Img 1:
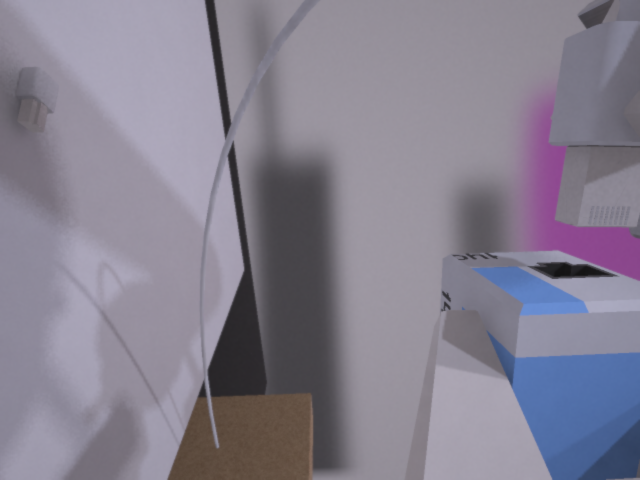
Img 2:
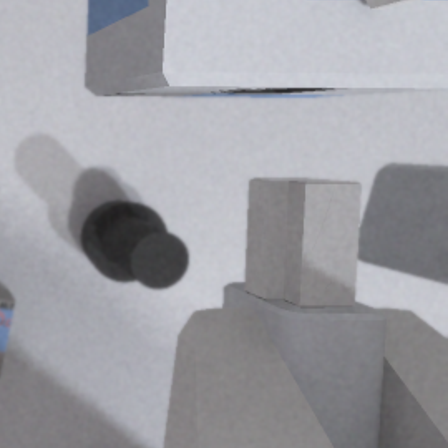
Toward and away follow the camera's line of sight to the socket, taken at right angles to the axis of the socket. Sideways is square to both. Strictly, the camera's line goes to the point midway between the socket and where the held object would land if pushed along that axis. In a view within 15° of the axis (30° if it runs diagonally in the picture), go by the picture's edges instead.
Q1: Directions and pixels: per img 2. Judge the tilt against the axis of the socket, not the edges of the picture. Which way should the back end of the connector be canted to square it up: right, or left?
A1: It should be canted left.
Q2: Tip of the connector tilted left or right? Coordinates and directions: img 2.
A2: Left
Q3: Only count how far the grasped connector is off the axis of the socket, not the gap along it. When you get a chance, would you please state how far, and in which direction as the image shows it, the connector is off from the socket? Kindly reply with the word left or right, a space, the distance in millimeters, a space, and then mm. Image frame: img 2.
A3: right 3.7 mm
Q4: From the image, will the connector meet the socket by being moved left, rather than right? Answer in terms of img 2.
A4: Yes
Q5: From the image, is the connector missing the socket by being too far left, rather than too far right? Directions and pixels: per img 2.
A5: No
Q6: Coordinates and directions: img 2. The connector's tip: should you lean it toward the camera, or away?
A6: toward
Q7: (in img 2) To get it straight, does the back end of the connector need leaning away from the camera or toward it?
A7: Away from the camera
